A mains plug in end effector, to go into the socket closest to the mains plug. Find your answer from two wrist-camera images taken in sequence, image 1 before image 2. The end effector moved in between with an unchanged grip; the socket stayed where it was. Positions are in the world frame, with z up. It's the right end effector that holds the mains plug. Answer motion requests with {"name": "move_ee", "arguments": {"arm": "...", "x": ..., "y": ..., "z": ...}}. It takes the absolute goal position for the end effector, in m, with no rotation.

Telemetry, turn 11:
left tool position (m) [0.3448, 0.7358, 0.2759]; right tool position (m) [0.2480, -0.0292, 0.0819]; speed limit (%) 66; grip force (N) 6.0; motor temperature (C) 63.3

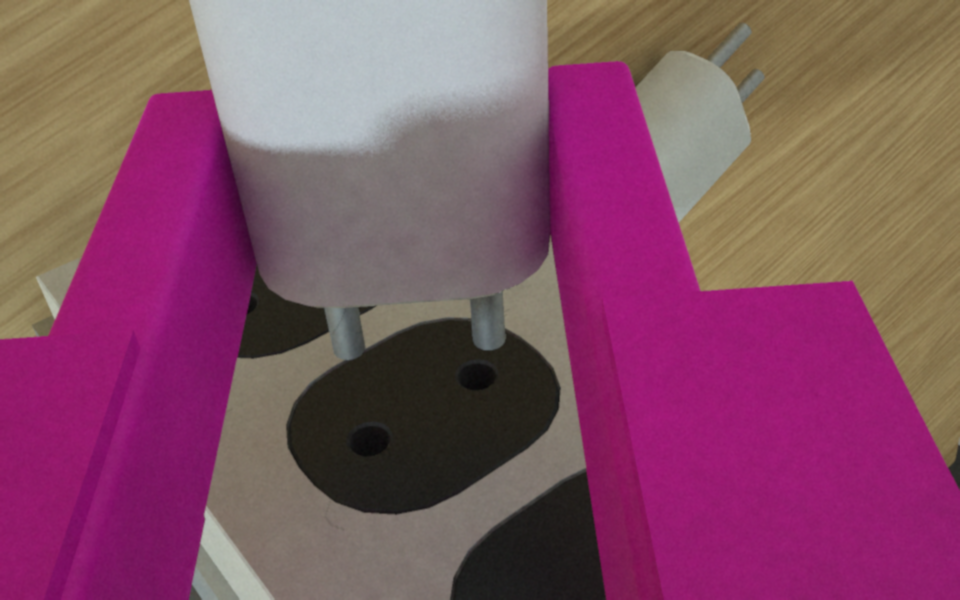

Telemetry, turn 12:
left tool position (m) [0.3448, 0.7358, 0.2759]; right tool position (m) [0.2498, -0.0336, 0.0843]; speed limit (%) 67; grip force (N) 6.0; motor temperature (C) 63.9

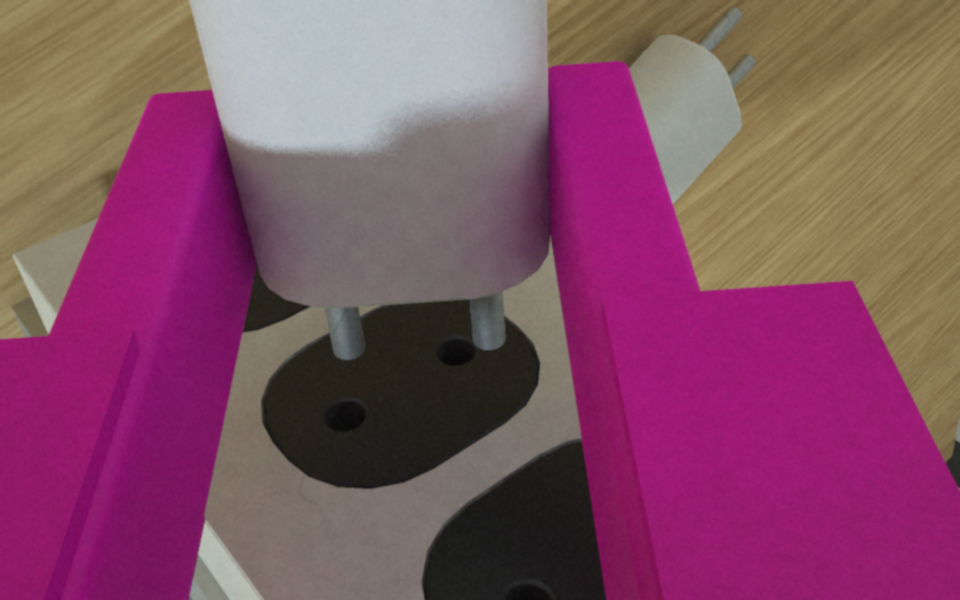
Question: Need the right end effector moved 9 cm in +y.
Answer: {"name": "move_ee", "arguments": {"arm": "right", "x": 0.2498, "y": 0.0564, "z": 0.0843}}
